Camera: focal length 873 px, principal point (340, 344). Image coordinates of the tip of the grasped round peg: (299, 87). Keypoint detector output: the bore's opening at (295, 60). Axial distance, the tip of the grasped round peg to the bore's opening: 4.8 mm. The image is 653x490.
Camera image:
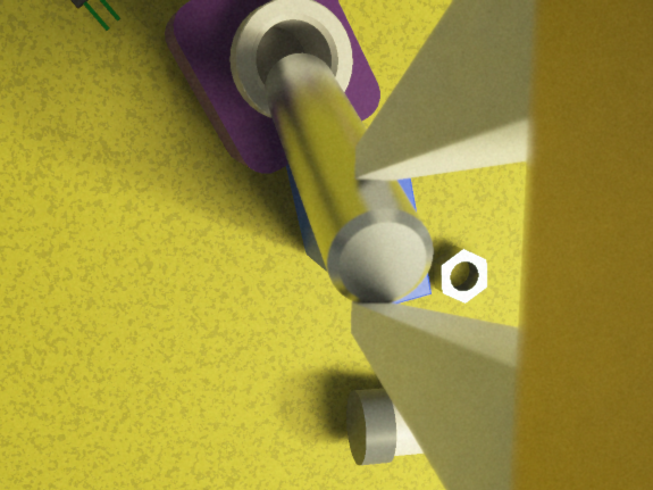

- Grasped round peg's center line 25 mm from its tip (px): (312, 114)
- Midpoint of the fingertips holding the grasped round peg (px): (369, 241)
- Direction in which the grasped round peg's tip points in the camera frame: [-0.18, -0.55, 0.82]
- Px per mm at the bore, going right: 3.2
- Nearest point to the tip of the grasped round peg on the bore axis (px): (298, 60)
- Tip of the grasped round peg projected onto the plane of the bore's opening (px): (296, 87)

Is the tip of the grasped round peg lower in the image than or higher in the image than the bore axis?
Lower

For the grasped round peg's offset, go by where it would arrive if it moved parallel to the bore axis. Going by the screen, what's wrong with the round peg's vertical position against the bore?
It's low

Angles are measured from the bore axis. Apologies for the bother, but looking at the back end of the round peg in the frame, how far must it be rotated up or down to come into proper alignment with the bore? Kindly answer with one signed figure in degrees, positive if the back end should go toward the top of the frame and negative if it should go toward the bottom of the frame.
+17°

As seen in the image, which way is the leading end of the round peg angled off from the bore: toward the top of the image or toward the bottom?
top

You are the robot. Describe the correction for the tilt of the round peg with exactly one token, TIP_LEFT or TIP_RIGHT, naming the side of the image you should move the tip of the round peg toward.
TIP_LEFT

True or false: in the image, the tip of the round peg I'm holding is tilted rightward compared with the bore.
True
